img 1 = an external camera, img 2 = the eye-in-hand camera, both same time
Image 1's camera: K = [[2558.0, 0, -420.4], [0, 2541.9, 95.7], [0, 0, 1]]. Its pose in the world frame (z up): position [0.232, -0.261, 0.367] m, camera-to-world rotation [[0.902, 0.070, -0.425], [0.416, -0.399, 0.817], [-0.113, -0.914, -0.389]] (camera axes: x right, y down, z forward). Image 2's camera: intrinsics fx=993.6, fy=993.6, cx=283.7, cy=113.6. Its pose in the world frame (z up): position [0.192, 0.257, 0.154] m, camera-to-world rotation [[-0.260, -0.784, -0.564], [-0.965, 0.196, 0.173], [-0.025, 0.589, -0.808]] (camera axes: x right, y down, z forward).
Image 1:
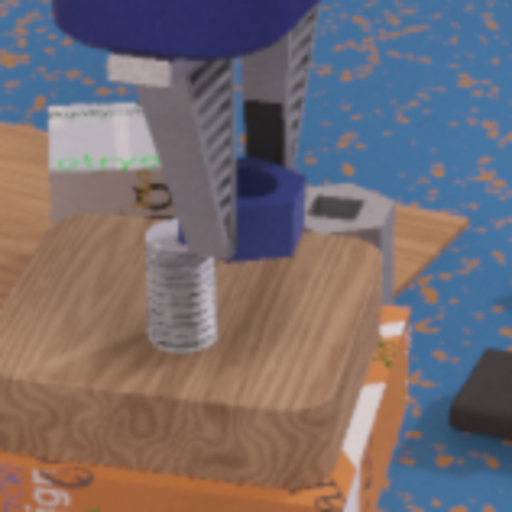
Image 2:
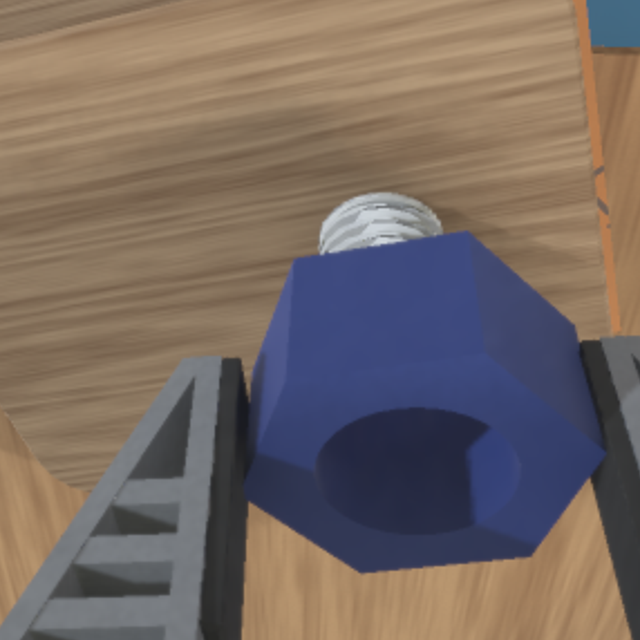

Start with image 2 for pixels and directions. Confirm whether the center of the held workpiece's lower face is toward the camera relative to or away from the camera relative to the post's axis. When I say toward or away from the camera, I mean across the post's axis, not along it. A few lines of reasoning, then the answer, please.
Image 2: leading end at [408, 346], post at [395, 426]
Image 1: leading end at [240, 236], post at [179, 233]
Let g be the gap along the axis, d the offset away from image 2's camera, and s the offset to the right in image 2
s ≈ 1.9 mm
In image 2 it looks -6.9 mm out along the axis: 0.81 g + 0.59 d - 0.01 s = -6.9
In image 1 it looks 13.6 mm across the axis (right is positive): -0.93 d - 0.36 s = 13.6
Solving: g = 2.7 mm, d = -15.4 mm
=> Toward

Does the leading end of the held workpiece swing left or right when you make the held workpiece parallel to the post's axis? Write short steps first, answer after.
Leading end at [408, 346]
10 mm back along its center line: [414, 437]
If it were straight, that would be at [417, 440]
The difference has a component of 3.3 px left
At about 12.15 px/mm, that's 3.3 / 12.15 = 0.3 mm
Its back end leans asin(0.3 / 10) = 2° that way, so its leading end points right
=> Left

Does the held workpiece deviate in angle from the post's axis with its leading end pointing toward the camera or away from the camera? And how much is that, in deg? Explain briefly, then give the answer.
If it were straight, the held workpiece would be seen about 49° from end-on
It's seen about 47° from end-on
Its back end leans 49 - 47 = 2° toward the camera, so its leading end points away from the camera
=> Away, 2°

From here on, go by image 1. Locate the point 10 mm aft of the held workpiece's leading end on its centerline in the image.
[242, 196]

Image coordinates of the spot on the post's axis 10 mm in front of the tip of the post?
[178, 194]

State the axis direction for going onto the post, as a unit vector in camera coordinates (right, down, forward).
[0.11, 0.91, 0.39]

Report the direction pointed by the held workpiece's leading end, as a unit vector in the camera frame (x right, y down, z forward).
[0.07, 0.92, 0.39]

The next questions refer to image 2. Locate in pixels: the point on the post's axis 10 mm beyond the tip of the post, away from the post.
[402, 515]

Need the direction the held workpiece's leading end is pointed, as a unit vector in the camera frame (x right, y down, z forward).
[0.06, -0.56, 0.82]

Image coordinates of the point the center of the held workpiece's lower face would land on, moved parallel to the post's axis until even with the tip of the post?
[406, 323]

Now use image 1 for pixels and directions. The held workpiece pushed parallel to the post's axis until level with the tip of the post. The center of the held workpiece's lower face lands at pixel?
[240, 246]

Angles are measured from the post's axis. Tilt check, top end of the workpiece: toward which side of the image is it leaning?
Right

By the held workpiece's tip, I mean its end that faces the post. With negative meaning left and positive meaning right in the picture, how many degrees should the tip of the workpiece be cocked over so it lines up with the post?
2°
